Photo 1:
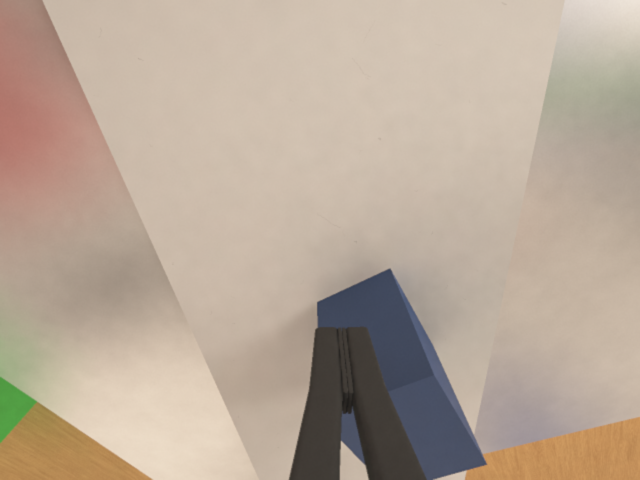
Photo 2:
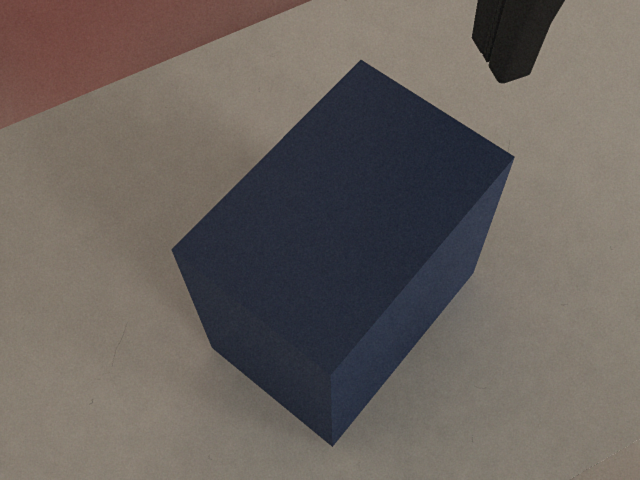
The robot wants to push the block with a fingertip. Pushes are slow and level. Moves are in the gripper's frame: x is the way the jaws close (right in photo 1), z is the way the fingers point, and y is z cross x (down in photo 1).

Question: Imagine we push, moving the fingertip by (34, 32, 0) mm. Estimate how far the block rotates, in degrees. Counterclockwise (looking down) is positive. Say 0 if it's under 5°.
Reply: -14

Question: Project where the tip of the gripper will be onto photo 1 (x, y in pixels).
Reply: (409, 384)

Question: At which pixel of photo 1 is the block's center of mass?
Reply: (390, 372)

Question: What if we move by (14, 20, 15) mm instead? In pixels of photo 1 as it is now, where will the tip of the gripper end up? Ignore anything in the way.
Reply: (365, 343)

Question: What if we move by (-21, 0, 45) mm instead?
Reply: (299, 277)

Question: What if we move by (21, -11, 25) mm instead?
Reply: (379, 283)

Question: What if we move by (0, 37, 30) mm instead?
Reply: (335, 345)

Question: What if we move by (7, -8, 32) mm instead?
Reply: (350, 280)

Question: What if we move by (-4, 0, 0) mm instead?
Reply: (331, 337)

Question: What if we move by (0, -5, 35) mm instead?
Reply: (336, 281)

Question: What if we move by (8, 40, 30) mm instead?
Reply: (349, 347)
